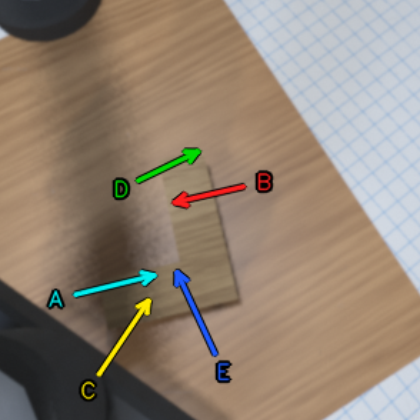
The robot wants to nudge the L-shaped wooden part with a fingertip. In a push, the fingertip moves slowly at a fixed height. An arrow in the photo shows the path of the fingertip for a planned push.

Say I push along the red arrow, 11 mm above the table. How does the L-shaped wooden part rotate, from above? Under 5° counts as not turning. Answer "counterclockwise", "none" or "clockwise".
counterclockwise
